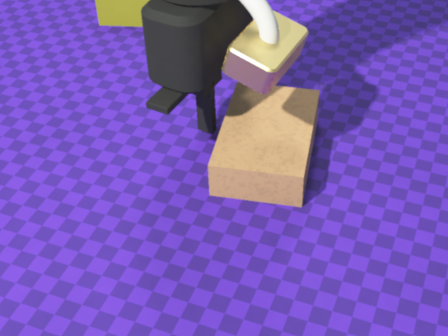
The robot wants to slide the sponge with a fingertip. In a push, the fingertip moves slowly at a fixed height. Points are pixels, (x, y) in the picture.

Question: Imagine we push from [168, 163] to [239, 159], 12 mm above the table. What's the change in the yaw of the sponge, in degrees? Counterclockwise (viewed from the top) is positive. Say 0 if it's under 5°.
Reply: 13
